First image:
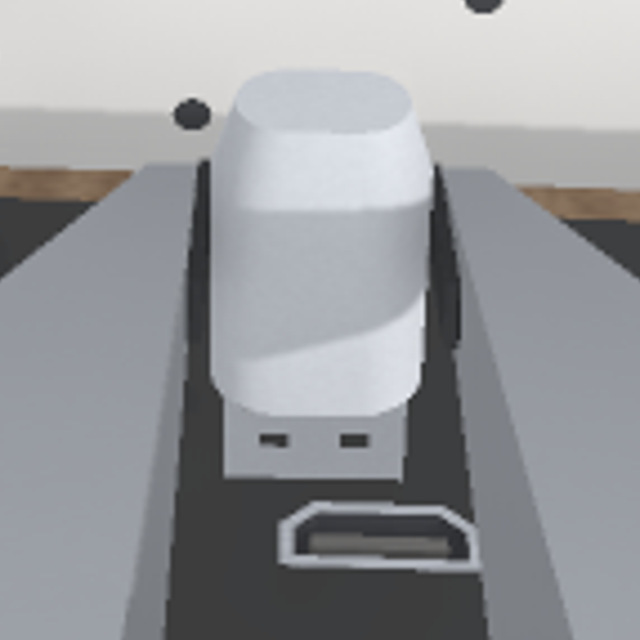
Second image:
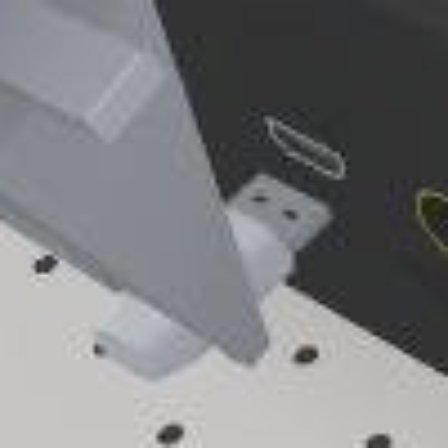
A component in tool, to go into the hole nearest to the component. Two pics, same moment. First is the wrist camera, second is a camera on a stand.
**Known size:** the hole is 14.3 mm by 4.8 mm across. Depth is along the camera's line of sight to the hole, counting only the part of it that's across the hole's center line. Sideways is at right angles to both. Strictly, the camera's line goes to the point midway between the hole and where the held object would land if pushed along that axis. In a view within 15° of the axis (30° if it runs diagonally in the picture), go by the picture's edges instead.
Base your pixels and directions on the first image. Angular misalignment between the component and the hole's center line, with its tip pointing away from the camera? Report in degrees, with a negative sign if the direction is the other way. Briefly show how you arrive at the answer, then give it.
Tip at (313, 459)
30 mm back along its center line: (321, 156)
If it were straight, that would be at (334, 158)
The difference has a component of 1.6 px further from the camera
At about 8.47 px/mm, that's 1.6 / 8.47 = 0.2 mm
Its tail end leans asin(0.2 / 30) = 0° that way
Answer: 0
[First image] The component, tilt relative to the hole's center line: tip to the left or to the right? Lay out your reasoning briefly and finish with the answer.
Tip at (313, 459)
30 mm back along its center line: (321, 156)
If it were straight, that would be at (334, 158)
The difference has a component of 13.3 px to the left
At about 13.81 px/mm, that's 13.3 / 13.81 = 1.0 mm
Its tail end leans asin(1.0 / 30) = 2° that way, so its tip points to the right
Answer: right
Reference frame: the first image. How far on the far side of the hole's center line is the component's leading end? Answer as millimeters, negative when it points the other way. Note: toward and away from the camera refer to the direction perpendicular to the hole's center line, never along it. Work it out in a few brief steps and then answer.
The first image: tip at (313, 459), hole at (380, 535)
The second image: tip at (298, 198), hole at (307, 151)
Let g be the gap along the axis, d the offset away from the first image's camera, and s the offset to the right in the first image
s ≈ -5.9 mm
In the first image it looks 5.1 mm out along the axis: 0.68 g + 0.73 d + 0.02 s = 5.1
In the second image it looks 5.6 mm out along the axis: 0.92 g + 0.32 d + 0.24 s = 5.6
Solving: g = 7.6 mm, d = 0.1 mm
Answer: 0.1
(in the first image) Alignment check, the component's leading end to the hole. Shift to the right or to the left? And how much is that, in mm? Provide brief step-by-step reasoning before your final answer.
Tip at (313, 459), hole at (380, 535)
Gap along the axis ≈ 7.7 mm
Pushed straight in, it lands at (308, 528)
Its miss has a component of 72.6 px to the left
Scale that way ≈ 12.36 px/mm
Offset = 72.6 / 12.36 = 5.9 mm
Answer: 5.9 mm right
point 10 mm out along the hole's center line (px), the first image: (388, 445)
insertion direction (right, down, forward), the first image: [-0.04, 0.86, 0.51]
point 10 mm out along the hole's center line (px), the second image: (259, 191)
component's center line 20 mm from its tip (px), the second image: (202, 286)
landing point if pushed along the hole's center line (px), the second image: (335, 167)
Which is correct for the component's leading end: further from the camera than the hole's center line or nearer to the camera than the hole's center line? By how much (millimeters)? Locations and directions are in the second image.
3.5 mm nearer
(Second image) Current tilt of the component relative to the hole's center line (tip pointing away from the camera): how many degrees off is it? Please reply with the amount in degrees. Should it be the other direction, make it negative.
1
